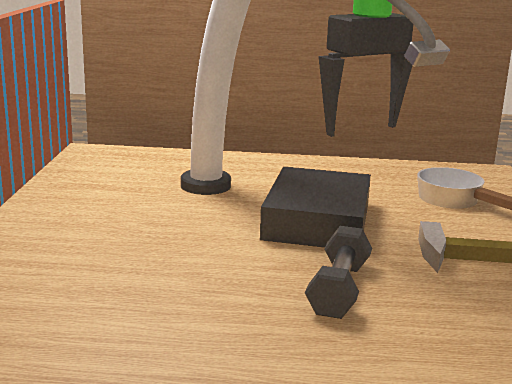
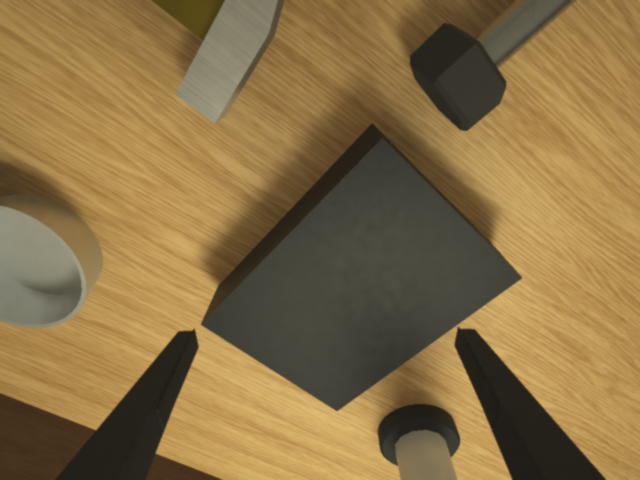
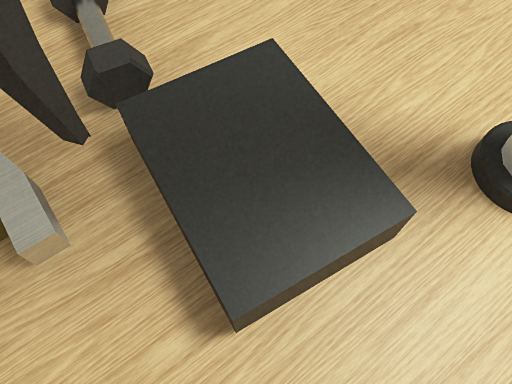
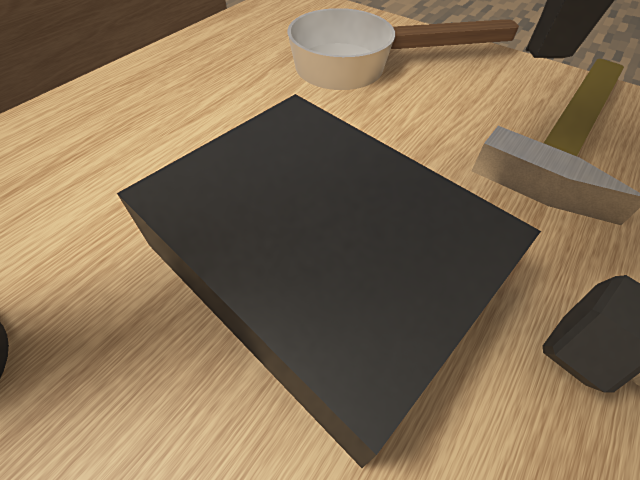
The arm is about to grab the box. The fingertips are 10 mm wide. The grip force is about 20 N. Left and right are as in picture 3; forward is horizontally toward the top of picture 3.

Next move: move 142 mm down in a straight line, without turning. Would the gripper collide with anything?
Yes.
